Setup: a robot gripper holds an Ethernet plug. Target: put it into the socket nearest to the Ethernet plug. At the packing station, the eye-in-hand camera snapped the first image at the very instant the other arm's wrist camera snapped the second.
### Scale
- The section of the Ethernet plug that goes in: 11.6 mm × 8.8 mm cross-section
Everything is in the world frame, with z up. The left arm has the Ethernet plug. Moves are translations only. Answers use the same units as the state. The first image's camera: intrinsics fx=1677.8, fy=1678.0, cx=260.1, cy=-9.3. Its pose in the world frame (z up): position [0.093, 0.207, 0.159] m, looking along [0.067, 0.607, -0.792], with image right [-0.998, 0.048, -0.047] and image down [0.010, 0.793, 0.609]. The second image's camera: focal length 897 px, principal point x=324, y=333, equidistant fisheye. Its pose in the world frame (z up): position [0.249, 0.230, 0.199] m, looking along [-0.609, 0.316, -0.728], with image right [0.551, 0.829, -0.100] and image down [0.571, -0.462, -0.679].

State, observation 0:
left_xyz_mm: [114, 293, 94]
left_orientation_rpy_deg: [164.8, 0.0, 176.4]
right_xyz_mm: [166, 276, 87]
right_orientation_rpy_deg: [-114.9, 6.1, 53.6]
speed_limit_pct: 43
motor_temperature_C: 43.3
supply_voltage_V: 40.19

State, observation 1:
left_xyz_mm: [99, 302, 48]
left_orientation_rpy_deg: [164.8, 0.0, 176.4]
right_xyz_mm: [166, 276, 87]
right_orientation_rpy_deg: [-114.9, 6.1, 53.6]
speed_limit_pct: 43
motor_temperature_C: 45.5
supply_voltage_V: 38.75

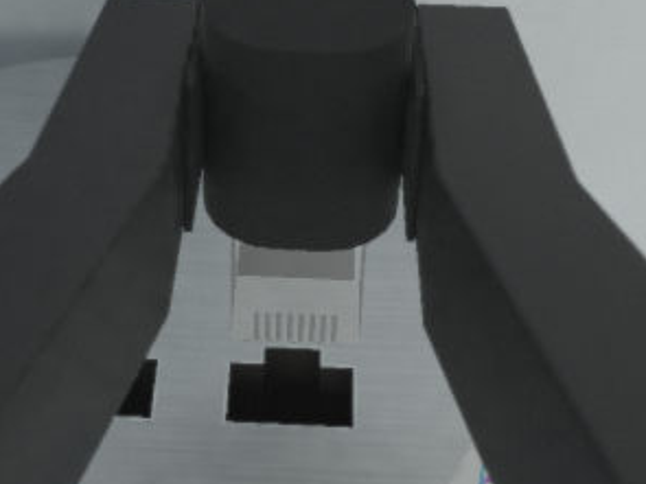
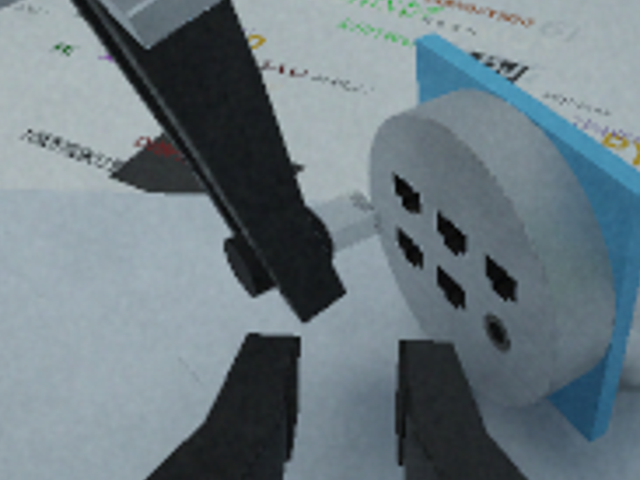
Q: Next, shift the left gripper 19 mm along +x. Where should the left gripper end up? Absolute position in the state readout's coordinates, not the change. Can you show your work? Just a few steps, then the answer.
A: Now at [99, 302, 48]
Move by [19, 0, 0]
x: 99 + 19 = 118
y: 302 + 0 = 302
z: 48 + 0 = 48
=> [118, 302, 48]
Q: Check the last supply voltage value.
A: 38.75 V
